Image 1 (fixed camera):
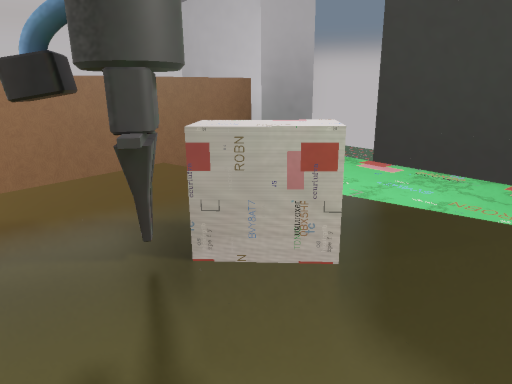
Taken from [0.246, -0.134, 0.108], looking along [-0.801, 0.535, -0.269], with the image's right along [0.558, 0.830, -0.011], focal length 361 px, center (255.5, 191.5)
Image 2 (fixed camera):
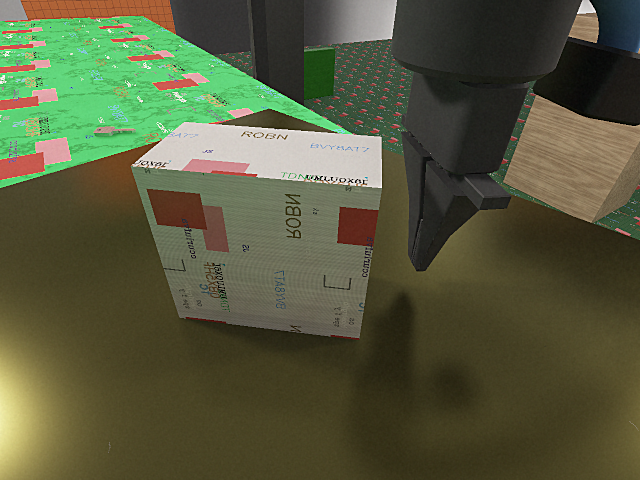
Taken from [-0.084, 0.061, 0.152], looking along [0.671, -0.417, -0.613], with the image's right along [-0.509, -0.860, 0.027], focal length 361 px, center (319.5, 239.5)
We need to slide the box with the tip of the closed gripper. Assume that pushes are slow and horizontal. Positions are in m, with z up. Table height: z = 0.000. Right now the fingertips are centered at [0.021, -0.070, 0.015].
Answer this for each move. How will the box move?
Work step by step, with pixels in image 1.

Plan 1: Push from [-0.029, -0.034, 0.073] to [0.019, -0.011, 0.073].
Center of mass: [266, 187]
Path: [166, 138] to [222, 142]
Looking along the push, its line passes 0.001 m right of the center of mass.
That leaves almost no lever to turn it.
Answer: It slides along with almost no turn.
